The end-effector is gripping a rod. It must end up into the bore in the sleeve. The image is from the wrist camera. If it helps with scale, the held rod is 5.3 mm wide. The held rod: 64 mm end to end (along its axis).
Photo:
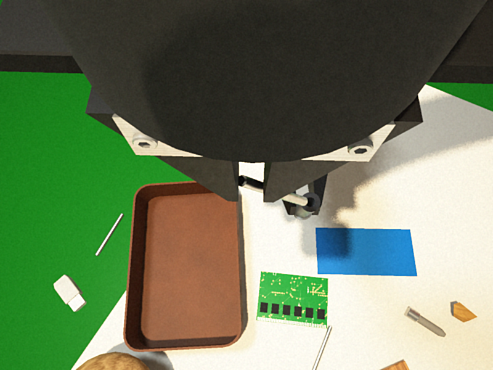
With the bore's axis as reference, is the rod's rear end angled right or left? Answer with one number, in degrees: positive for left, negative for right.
33

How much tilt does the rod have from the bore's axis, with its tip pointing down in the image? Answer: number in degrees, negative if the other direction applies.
1

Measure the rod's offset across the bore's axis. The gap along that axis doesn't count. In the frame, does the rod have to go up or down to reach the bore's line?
It has to go up in the frame.

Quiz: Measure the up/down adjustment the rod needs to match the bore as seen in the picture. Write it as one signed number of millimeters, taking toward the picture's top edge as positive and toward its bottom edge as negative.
+1.1 mm

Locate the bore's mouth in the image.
(310, 202)

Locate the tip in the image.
(303, 201)

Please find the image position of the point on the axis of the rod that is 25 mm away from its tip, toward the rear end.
(283, 194)

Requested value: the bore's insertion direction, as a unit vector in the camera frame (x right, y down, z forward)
[0.02, 0.20, 0.98]

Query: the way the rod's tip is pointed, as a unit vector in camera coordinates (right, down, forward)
[0.55, 0.18, 0.81]

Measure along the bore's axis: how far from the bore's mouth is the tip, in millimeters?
Unclear when looking along the axis: probably 0 to 20 mm. A look from the side would help.

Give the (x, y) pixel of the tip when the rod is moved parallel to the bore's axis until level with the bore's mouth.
(301, 203)
